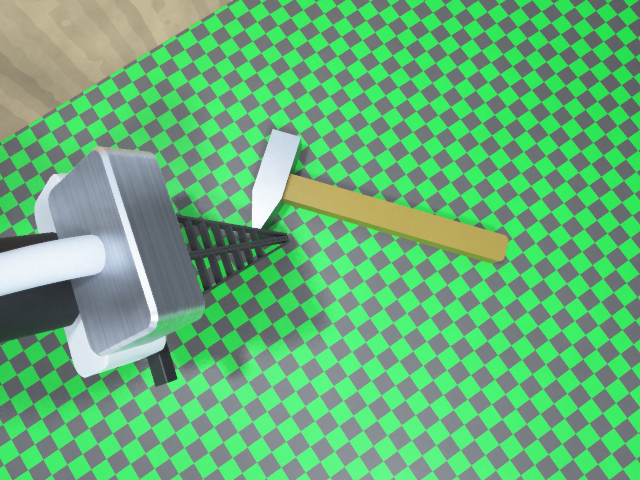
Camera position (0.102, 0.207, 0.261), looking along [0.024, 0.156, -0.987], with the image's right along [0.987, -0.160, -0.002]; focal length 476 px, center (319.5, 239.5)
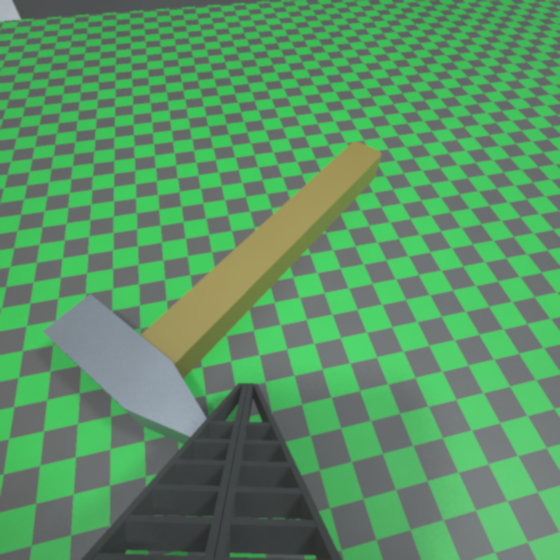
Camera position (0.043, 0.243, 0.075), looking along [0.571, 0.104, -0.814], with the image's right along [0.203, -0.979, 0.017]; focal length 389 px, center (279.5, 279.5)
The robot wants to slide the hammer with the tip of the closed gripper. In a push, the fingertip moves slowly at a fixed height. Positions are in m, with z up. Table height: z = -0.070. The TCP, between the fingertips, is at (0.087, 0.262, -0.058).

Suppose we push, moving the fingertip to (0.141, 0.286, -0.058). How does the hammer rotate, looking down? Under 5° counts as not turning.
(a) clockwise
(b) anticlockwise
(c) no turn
b

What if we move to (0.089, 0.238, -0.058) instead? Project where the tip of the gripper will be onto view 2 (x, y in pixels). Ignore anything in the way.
(317, 399)
